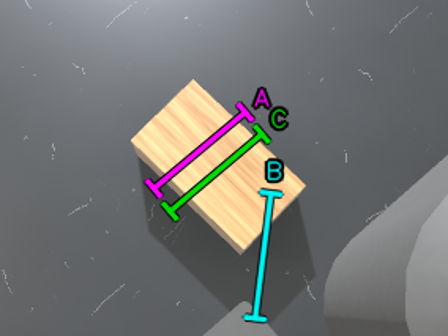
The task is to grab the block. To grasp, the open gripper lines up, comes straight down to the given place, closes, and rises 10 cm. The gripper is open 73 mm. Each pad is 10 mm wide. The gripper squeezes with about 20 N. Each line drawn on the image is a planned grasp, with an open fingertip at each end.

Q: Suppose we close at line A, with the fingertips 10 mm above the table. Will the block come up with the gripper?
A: Yes
